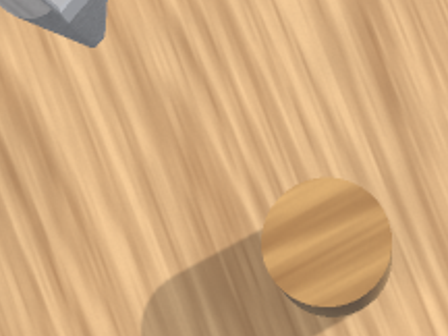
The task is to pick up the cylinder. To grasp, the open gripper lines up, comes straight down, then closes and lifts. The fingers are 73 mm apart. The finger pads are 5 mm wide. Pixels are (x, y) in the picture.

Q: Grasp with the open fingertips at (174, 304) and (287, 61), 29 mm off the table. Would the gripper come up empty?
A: Yes
